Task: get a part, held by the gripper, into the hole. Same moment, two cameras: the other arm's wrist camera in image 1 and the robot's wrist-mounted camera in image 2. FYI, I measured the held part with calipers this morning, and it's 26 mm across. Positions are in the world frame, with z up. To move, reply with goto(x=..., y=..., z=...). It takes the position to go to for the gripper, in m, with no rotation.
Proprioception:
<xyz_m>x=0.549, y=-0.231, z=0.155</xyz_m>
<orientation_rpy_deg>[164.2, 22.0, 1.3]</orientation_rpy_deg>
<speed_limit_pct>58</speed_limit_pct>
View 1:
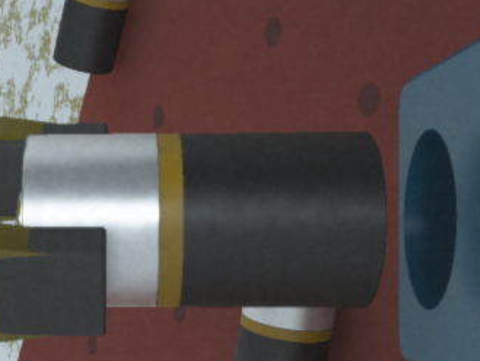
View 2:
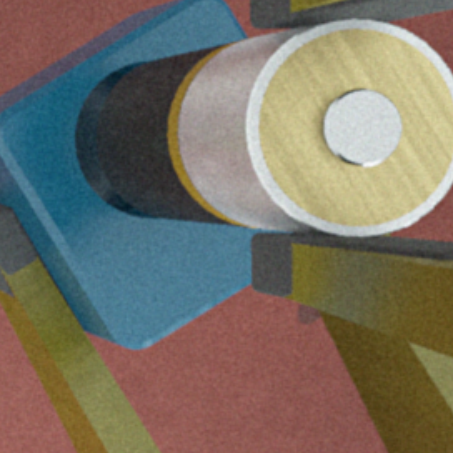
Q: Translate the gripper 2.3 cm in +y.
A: goto(x=0.549, y=-0.208, z=0.155)
